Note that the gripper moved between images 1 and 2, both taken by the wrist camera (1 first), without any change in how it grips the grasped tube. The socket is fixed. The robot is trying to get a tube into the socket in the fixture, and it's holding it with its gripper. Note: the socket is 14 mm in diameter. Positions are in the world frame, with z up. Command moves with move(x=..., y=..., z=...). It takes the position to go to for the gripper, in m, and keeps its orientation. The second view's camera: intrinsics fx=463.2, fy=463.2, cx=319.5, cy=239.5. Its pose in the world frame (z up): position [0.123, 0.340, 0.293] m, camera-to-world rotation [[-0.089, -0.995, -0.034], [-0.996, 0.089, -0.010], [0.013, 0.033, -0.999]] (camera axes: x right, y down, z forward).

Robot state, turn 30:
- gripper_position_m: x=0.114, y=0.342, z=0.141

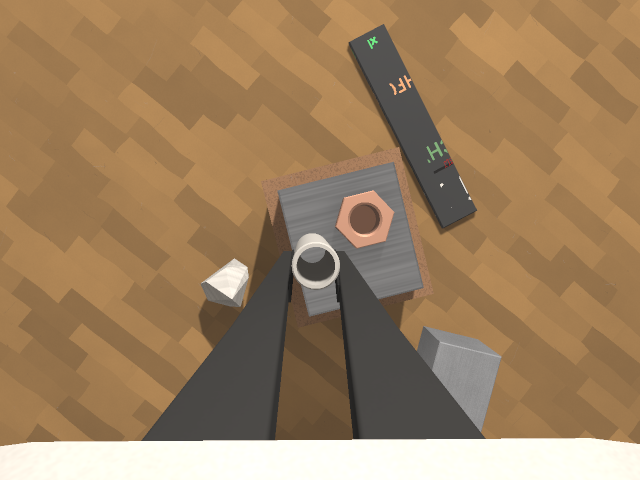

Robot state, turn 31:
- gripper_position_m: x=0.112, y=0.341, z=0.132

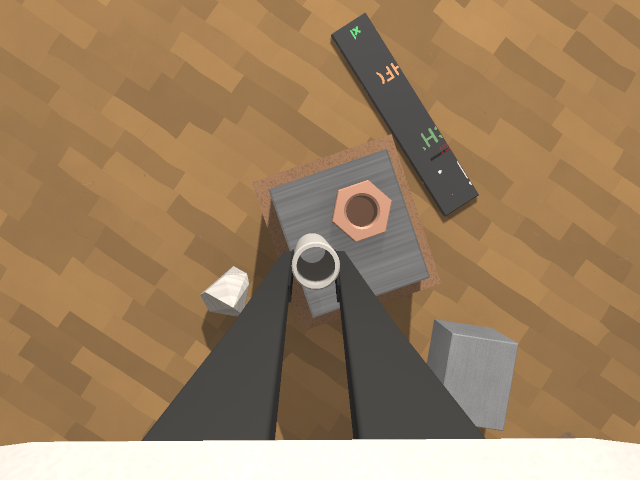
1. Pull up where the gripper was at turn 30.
x=0.114, y=0.342, z=0.141
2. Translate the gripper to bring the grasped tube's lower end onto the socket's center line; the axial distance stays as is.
move(x=0.126, y=0.318, z=0.132)
